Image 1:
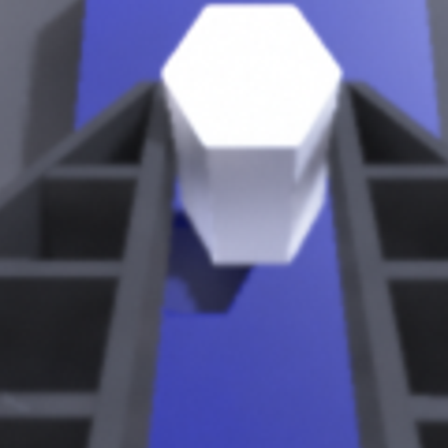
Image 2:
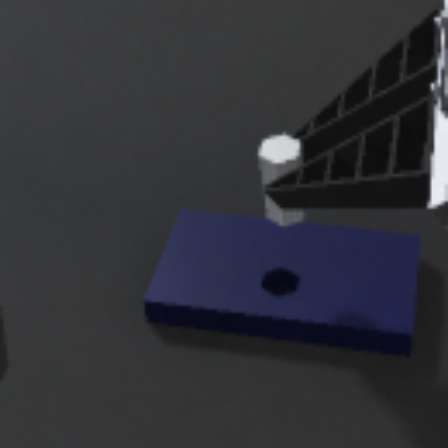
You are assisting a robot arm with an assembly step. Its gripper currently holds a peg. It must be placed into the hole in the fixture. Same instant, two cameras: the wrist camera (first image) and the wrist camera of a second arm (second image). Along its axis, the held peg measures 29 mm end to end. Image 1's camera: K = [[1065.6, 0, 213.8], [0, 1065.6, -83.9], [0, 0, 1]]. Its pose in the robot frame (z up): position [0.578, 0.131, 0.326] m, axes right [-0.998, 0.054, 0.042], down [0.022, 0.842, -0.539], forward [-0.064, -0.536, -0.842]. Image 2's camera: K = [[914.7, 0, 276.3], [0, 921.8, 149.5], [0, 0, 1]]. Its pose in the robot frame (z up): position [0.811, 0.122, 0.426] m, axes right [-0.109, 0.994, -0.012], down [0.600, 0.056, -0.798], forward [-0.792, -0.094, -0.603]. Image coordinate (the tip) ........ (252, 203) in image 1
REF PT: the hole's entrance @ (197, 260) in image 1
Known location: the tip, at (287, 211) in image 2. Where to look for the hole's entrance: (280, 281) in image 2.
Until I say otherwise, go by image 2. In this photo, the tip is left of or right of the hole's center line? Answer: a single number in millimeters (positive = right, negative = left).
3
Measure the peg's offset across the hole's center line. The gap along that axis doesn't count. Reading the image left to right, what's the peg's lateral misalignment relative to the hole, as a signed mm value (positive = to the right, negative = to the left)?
+3 mm
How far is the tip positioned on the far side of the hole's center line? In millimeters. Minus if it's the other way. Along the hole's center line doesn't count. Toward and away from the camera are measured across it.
5
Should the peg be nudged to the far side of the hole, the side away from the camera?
No
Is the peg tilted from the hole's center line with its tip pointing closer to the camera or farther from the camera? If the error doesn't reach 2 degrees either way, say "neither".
farther
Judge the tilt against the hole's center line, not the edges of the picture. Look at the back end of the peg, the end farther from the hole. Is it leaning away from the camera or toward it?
Toward it
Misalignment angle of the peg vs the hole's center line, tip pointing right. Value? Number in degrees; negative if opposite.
4
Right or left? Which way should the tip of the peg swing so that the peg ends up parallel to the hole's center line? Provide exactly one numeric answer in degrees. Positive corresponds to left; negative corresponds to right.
4
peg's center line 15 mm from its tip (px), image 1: (251, 143)
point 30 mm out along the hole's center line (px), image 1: (205, 185)
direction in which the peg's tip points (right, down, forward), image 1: [0.03, 0.59, 0.80]
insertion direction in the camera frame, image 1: [-0.04, 0.54, 0.84]
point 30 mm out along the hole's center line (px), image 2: (279, 220)
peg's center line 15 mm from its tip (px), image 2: (283, 180)
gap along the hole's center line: 30 mm
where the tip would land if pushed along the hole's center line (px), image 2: (287, 272)
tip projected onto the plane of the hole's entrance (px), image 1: (235, 274)
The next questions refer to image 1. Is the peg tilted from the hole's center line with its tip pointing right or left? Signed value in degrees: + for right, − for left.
4
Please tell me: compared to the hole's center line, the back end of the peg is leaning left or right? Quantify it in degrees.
4 degrees left
